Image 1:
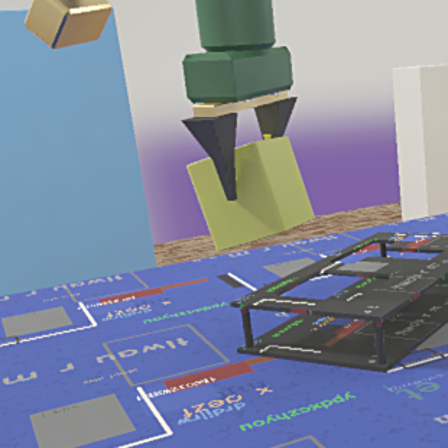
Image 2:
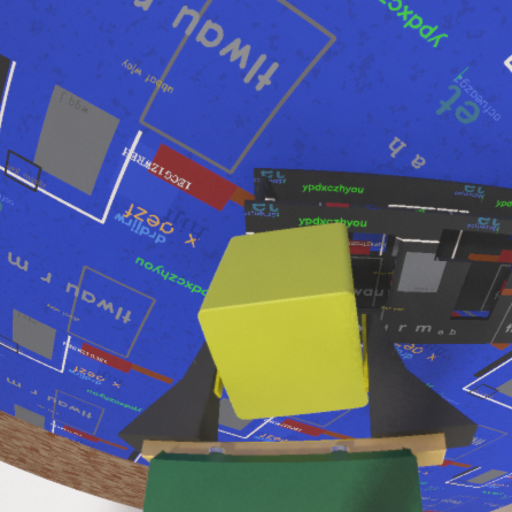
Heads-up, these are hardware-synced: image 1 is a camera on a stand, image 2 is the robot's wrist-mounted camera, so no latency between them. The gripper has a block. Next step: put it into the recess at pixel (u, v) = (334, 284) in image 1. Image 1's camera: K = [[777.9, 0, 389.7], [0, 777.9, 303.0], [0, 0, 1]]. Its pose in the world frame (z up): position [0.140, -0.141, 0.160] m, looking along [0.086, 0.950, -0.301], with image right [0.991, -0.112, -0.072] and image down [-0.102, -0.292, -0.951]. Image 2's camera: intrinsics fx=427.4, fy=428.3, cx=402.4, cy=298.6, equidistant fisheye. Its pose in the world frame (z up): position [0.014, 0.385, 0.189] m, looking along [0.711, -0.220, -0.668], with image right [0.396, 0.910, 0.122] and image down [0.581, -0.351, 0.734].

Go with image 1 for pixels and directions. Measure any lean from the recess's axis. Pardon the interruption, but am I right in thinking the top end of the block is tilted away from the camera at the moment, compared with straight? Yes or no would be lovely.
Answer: Yes
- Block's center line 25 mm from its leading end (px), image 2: (292, 316)
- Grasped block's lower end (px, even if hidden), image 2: (295, 281)
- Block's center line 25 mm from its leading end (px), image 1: (253, 193)
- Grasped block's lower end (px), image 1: (267, 234)
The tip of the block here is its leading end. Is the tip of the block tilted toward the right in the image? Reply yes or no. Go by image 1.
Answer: yes
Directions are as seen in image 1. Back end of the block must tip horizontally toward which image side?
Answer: Right
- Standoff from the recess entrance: 34.6 mm
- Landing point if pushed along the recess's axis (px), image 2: (300, 228)
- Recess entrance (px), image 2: (342, 274)
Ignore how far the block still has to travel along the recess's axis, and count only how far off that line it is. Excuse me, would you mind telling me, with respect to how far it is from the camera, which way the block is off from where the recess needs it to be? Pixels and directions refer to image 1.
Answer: Too near the camera
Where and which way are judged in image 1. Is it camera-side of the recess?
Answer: Yes.
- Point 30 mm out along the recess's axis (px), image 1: (329, 236)
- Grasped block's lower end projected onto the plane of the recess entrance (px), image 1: (274, 291)
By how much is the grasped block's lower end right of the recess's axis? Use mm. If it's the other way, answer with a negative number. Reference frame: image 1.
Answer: -36.3
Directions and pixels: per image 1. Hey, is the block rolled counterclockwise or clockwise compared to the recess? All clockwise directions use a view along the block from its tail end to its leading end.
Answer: Counterclockwise
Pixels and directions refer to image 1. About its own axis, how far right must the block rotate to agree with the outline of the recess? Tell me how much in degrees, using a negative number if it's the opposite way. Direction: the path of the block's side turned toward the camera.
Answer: -10.4
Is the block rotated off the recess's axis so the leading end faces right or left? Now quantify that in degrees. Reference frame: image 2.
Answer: 0.2° left
